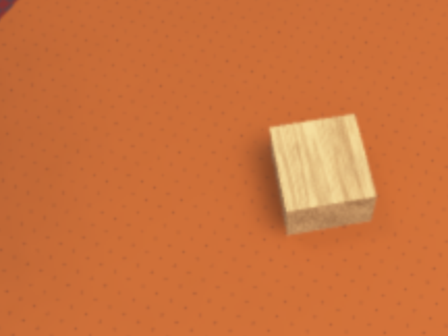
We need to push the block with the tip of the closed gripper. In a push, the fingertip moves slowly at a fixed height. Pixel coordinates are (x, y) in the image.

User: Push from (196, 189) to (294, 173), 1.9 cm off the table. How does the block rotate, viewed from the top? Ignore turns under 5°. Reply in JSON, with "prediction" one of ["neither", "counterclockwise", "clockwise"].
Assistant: {"prediction": "neither"}

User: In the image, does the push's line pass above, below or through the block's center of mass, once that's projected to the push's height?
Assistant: Through it

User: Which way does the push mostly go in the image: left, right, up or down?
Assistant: right
